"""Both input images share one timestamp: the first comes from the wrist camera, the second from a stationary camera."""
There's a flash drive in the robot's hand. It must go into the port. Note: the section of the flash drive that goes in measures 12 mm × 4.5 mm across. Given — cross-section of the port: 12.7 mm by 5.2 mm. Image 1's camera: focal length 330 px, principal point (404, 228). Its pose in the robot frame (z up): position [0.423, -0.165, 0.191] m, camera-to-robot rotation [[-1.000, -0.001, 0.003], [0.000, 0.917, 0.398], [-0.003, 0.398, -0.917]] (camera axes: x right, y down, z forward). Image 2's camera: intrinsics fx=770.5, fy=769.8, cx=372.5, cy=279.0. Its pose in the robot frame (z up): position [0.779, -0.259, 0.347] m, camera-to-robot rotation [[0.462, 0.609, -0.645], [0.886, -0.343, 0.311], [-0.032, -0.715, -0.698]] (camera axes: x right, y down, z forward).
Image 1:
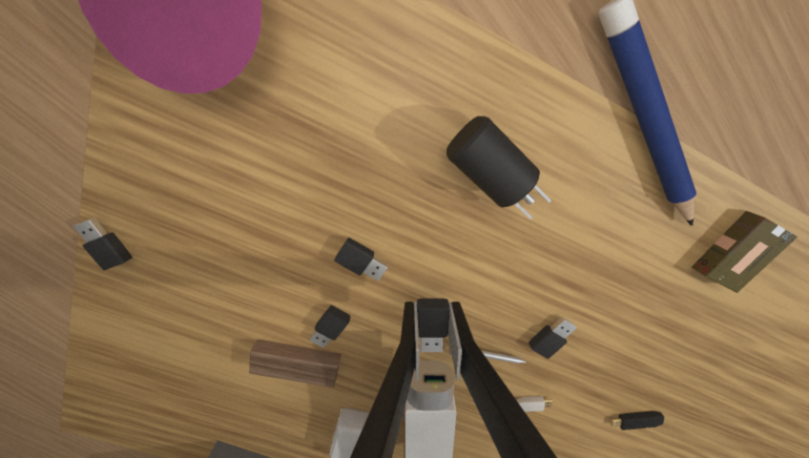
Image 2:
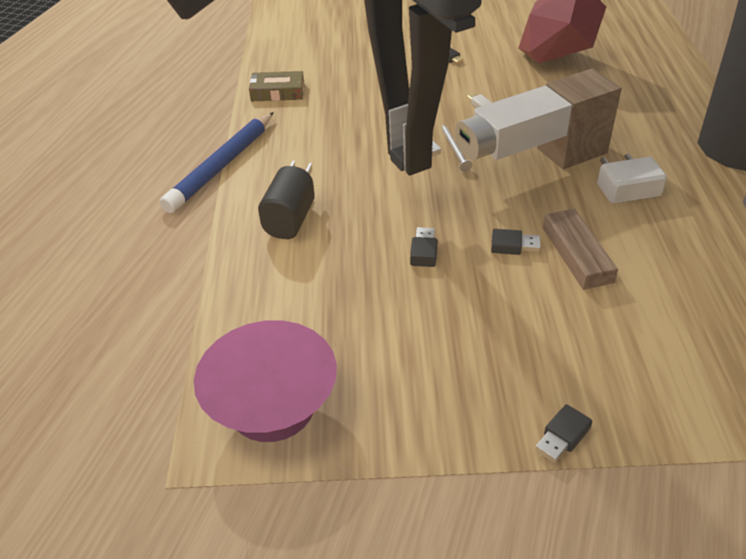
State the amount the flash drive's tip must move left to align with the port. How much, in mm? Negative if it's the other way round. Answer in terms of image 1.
-2.7
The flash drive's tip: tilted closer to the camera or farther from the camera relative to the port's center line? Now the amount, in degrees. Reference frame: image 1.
0°
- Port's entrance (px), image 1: (434, 378)
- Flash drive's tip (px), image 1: (431, 349)
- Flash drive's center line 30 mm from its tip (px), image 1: (433, 305)
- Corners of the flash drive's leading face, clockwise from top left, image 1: (420, 346), (441, 346), (442, 352), (420, 352)
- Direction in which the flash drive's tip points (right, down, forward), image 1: [0.00, 0.92, 0.40]
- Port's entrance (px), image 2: (464, 136)
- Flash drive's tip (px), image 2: (436, 146)
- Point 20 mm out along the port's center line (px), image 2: (439, 144)
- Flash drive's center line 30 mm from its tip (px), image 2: (397, 160)
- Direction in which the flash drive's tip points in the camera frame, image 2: [0.89, -0.34, 0.31]
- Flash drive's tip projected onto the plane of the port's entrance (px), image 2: (467, 136)
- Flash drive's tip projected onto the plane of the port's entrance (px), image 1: (429, 380)
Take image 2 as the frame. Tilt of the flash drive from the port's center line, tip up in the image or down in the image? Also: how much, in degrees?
0°
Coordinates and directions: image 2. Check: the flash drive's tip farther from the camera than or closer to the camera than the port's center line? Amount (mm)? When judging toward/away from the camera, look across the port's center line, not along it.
Closer, 3.2 mm
